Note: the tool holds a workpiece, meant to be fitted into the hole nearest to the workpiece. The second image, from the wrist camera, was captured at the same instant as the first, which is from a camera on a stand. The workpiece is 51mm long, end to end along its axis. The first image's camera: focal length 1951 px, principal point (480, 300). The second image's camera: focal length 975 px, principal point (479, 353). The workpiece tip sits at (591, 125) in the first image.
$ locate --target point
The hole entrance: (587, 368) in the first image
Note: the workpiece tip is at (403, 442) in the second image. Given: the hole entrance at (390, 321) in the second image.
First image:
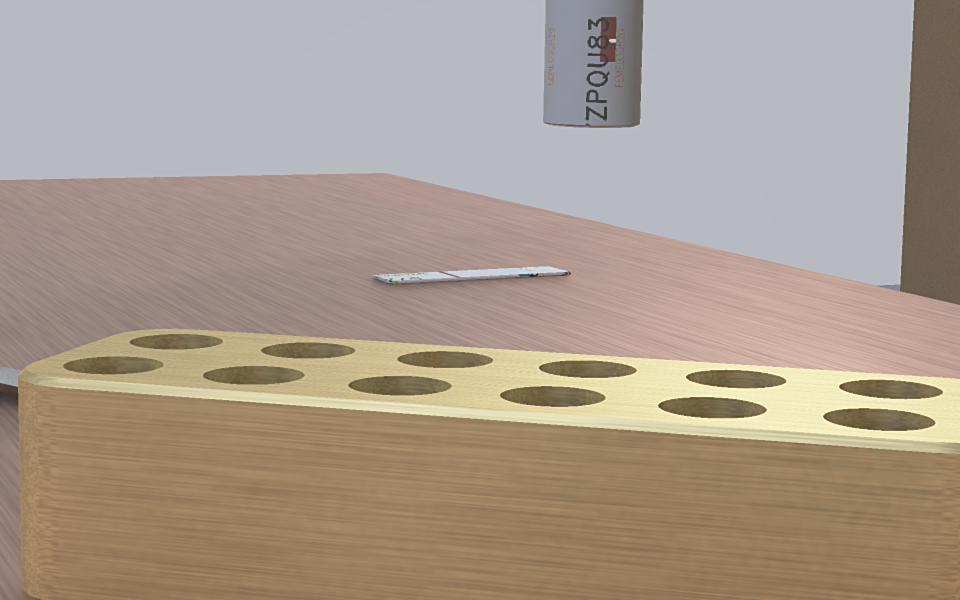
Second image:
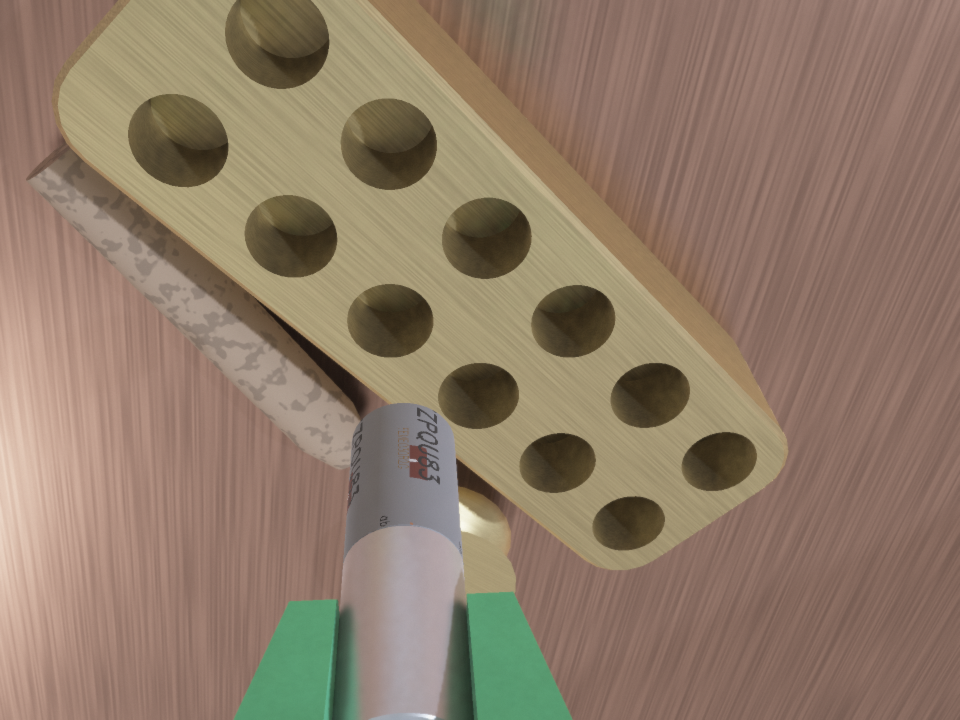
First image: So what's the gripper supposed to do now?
Shift the workpiece 3.5 mm further from the camera. Then guide it straight in.
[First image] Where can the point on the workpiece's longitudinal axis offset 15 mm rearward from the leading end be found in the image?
(594, 22)
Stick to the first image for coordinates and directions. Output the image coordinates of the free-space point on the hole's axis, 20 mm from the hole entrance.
(591, 238)
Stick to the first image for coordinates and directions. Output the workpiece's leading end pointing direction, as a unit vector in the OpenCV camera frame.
[-0.02, 0.99, 0.15]
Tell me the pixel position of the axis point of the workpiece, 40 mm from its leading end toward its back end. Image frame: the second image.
(403, 678)
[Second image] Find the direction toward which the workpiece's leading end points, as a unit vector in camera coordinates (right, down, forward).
[-0.07, -0.55, 0.84]
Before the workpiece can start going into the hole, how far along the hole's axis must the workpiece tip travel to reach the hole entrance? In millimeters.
37.1 mm
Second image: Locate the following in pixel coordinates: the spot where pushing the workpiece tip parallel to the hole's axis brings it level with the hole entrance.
(403, 308)
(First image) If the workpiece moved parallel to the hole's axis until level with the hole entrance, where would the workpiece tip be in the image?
(585, 373)
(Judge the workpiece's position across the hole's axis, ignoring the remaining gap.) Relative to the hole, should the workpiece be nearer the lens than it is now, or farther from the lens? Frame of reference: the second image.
Farther
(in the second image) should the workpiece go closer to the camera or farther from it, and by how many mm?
farther from the camera, 2.8 mm
